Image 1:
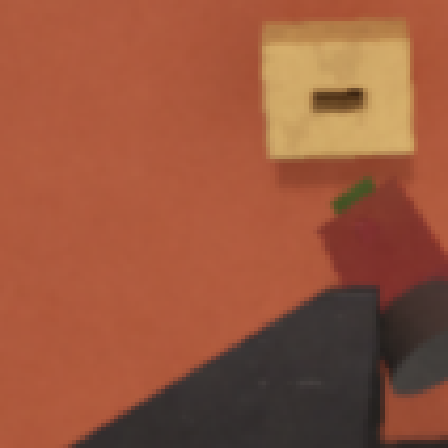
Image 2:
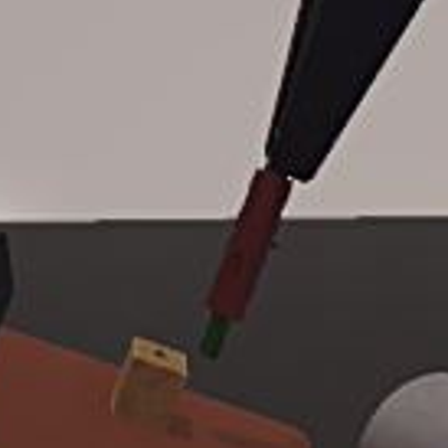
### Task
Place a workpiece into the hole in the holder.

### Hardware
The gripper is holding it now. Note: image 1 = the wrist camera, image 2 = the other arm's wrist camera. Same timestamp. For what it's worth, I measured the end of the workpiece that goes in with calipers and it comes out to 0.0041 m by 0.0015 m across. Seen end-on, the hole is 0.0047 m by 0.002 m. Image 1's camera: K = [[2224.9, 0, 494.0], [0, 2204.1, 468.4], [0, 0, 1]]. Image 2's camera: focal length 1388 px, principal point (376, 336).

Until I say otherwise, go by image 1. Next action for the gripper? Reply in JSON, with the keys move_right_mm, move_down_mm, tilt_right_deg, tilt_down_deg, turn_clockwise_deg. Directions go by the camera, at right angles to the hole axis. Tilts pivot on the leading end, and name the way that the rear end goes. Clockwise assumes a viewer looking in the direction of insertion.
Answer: {"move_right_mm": -1.1, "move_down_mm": -7.8, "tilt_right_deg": -6, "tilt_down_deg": 0, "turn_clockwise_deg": 31}
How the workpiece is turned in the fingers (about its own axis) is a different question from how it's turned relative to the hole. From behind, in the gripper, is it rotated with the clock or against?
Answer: against
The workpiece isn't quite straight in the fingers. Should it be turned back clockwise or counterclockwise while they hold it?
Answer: It should be turned back clockwise, 31 degrees.
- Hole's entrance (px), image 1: (338, 101)
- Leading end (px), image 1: (353, 195)
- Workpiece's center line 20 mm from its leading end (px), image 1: (385, 254)
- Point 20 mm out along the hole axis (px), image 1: (339, 153)
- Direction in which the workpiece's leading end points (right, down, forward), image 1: [-0.18, -0.34, 0.92]
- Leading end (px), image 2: (207, 356)
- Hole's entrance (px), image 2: (161, 354)
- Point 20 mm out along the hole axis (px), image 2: (202, 250)
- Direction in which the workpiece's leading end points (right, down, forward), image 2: [-0.36, 0.93, 0.08]
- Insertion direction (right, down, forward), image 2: [-0.38, 0.90, 0.18]
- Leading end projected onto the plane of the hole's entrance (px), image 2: (202, 367)
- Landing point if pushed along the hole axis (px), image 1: (353, 189)
